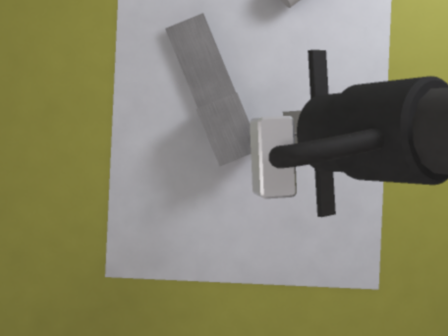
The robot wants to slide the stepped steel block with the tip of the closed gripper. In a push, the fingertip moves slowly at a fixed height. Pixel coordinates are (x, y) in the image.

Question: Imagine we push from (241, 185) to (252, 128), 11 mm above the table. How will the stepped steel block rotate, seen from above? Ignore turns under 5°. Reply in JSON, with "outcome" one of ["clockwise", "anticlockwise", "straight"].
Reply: {"outcome": "anticlockwise"}
